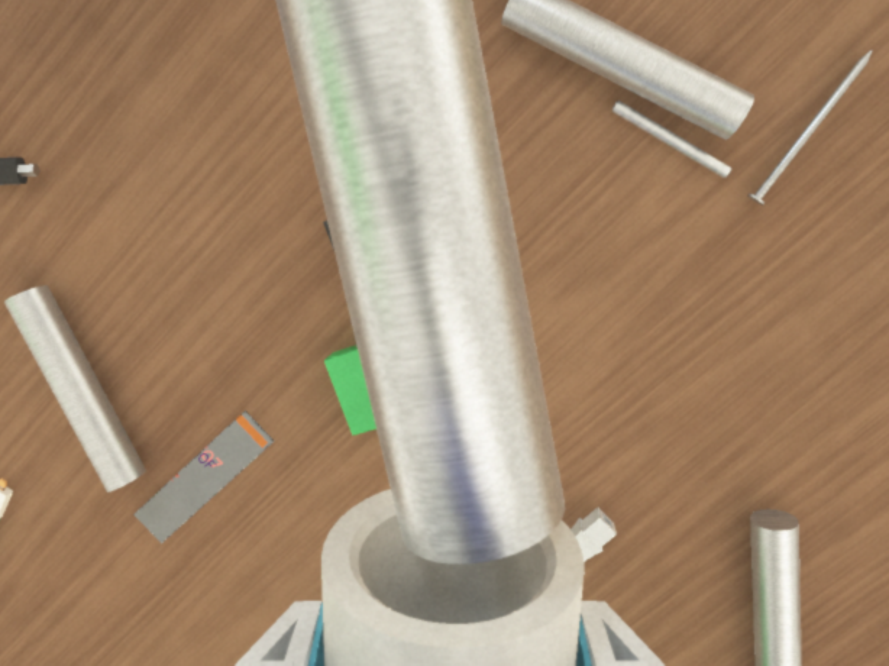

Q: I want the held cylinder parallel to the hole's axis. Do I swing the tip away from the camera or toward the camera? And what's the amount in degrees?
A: 5° away

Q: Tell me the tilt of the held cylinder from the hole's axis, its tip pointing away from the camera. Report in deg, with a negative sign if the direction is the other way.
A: -5

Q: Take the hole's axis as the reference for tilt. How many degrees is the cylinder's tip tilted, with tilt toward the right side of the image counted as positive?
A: 13°

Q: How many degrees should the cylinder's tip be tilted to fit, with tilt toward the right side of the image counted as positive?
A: -13°

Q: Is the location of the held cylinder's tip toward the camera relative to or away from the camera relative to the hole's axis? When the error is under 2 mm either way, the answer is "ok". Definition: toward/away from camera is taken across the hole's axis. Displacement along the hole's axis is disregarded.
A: ok

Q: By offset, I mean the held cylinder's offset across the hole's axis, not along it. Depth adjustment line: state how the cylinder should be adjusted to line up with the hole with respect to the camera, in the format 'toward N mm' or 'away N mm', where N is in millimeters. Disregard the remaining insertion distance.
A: away 1.5 mm

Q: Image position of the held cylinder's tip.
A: (482, 515)

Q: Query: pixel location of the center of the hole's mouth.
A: (452, 548)

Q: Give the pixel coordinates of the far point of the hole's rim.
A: (456, 497)

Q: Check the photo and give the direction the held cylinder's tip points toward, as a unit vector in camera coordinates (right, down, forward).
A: [0.20, 0.96, 0.18]

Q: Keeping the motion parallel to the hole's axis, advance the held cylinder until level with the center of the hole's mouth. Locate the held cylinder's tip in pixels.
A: (480, 557)

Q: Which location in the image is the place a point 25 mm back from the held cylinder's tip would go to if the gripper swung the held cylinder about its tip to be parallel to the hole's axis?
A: (490, 323)
